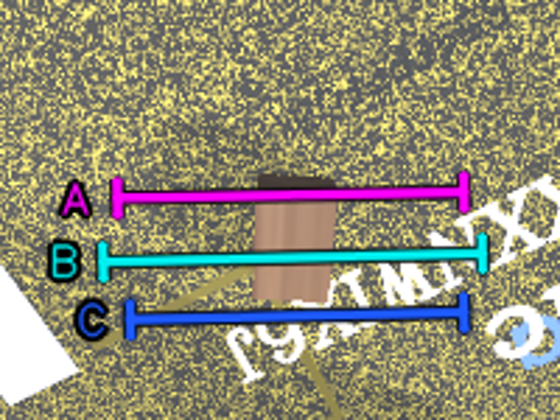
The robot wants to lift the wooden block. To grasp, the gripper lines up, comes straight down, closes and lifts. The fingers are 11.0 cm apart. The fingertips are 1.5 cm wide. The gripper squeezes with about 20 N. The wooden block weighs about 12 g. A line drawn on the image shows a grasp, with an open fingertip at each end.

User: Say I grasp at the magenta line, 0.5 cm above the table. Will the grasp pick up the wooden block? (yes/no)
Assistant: yes
